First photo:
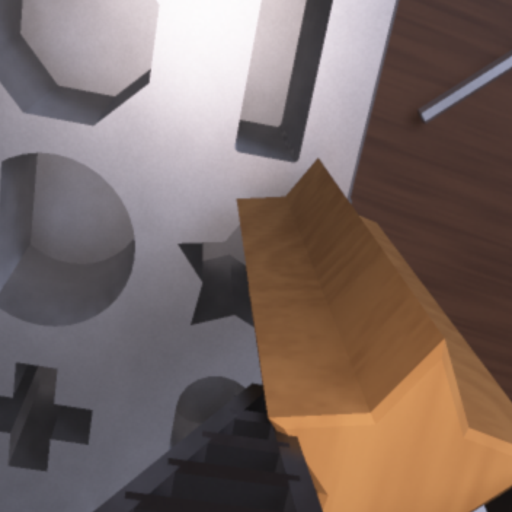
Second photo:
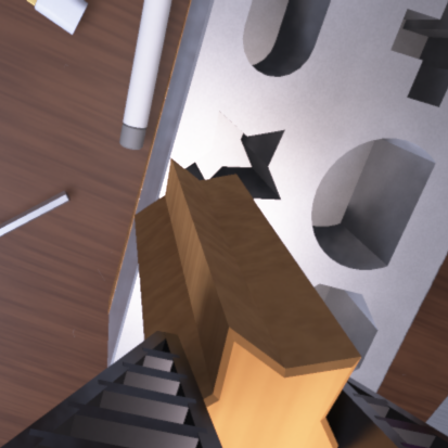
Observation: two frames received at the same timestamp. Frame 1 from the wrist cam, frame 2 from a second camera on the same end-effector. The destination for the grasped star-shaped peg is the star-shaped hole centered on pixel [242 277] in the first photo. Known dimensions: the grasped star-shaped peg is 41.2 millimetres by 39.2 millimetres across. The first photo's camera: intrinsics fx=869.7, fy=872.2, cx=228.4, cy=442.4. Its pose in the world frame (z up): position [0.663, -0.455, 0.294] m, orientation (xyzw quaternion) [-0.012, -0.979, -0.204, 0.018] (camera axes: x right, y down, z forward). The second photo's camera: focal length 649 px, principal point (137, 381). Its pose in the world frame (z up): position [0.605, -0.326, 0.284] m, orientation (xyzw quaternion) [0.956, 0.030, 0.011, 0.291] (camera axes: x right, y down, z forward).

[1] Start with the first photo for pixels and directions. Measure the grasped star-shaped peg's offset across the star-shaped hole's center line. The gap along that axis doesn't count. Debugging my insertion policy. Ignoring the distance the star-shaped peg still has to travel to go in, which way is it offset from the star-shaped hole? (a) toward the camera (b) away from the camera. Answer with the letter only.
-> a
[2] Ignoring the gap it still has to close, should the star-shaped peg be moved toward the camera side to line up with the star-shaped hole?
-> No
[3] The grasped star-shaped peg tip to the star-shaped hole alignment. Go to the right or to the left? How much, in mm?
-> 20 mm left
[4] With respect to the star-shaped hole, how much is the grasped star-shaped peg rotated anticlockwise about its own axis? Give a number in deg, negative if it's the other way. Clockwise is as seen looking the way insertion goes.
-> 0.7
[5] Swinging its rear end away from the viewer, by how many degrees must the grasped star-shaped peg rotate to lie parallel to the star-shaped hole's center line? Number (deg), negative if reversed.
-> 1.3
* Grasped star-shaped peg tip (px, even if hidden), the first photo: (301, 232)
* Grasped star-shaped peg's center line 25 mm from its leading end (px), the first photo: (310, 255)
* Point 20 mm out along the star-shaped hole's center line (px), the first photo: (244, 299)
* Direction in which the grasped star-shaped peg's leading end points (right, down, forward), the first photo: [-0.02, -0.46, 0.89]
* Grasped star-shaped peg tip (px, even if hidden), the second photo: (190, 210)
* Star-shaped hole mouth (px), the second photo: (236, 168)
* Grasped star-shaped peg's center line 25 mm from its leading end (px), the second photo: (196, 230)
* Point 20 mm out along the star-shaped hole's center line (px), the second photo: (245, 179)
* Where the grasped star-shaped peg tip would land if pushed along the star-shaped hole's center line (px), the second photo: (188, 205)
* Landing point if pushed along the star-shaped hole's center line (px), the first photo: (299, 226)
